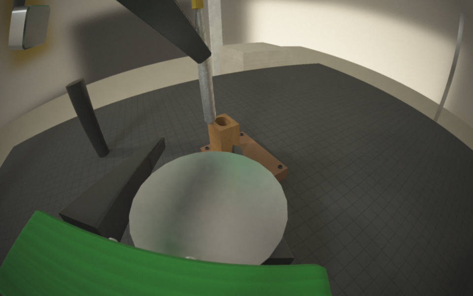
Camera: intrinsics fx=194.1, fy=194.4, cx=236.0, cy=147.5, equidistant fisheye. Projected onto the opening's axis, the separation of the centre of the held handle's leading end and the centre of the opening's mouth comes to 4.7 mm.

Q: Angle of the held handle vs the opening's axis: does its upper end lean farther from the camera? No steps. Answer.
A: No
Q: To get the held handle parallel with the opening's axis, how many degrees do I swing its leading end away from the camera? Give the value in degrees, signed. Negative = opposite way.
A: -4
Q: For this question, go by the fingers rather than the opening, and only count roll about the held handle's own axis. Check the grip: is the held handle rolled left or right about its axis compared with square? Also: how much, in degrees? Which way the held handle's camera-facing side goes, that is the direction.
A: Can't tell exactly from this view: probably between 25° left and 4° right. A closer look or another angle would help.
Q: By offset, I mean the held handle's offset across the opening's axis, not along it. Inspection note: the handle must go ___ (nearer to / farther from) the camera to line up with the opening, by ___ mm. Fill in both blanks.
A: Farther from, 7 mm
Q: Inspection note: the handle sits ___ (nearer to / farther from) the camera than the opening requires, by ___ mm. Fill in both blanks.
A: Nearer to, 7 mm
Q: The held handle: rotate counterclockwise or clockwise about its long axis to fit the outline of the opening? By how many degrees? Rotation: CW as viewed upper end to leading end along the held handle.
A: Hard to tell from this view: probably between 22° counterclockwise and 50° counterclockwise. I'd look again from closer, or from another side.
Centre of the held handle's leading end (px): [211, 121]
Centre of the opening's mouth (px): [222, 121]
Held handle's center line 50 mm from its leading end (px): [204, 68]
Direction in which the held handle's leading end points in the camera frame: [0.03, 0.74, 0.67]
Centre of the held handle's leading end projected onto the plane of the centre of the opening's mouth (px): [211, 126]
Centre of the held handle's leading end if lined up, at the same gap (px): [222, 116]
